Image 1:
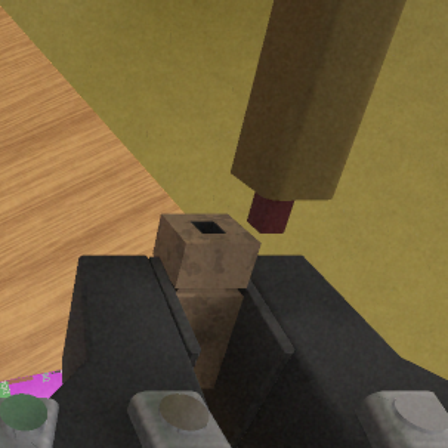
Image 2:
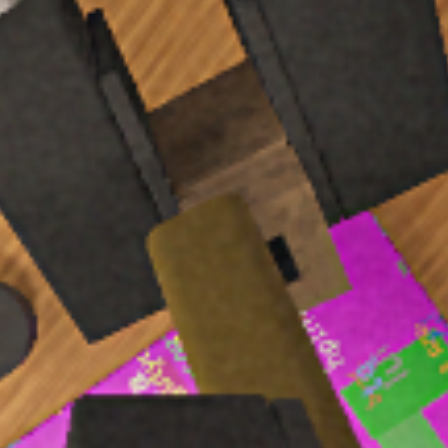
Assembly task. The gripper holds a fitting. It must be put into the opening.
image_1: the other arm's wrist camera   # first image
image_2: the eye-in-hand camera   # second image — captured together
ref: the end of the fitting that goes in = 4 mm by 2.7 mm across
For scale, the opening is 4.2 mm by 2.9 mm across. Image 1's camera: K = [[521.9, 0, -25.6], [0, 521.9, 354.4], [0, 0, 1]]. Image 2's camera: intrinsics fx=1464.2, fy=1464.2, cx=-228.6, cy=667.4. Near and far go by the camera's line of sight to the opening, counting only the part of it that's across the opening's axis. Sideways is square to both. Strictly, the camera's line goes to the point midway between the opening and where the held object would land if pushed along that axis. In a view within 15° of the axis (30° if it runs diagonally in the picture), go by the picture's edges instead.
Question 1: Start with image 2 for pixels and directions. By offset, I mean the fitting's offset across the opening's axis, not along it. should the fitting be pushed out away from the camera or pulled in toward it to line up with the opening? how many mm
pushed out away from the camera, 6.4 mm
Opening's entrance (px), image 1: x=208, y=227
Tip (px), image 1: x=264, y=227
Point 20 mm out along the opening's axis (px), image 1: x=254, y=52
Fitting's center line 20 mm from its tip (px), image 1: x=325, y=29
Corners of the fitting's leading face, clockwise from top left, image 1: x=246, y=221, x=268, y=221, x=283, y=234, x=260, y=234
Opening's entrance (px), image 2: x=272, y=265
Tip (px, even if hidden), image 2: x=202, y=238
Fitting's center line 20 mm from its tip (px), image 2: x=263, y=386
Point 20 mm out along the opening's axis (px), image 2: x=334, y=414
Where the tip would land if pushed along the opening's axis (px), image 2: x=196, y=222
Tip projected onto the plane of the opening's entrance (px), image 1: x=258, y=247
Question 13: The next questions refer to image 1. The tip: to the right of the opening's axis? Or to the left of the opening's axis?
Right
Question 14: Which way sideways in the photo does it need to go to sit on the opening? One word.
left
